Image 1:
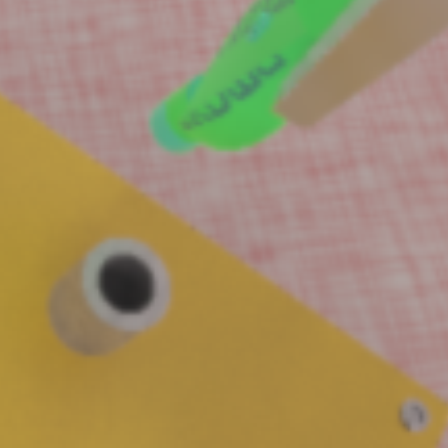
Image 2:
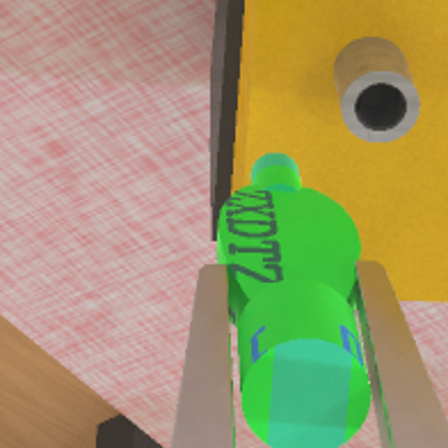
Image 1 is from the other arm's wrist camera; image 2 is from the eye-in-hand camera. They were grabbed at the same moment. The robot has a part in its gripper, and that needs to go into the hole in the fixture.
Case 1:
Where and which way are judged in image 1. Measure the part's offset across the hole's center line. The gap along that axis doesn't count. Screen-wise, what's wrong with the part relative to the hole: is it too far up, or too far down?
It's too far up on the screen.
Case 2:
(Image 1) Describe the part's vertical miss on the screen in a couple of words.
Too far up
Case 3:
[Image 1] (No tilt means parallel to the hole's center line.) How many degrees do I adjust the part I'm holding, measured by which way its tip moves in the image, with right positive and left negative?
3°
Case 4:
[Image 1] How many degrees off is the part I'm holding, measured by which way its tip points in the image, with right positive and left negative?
-3°
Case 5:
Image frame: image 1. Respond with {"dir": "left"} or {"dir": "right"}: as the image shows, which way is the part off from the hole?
{"dir": "right"}
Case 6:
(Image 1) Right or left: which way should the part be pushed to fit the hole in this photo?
It should be pushed to the left.
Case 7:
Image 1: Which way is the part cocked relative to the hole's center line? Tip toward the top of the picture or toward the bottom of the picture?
up
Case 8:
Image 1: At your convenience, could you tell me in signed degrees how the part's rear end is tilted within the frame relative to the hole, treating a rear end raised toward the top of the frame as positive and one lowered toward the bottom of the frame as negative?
-2°
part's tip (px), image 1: (173,127)
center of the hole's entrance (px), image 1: (126,283)
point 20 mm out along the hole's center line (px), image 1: (189,235)
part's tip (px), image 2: (274,174)
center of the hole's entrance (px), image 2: (380,107)
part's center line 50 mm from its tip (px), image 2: (302,369)
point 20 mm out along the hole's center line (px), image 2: (399,171)
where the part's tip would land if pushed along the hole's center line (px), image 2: (270,138)
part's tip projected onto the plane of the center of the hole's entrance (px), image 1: (141,157)
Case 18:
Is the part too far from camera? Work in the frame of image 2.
Yes
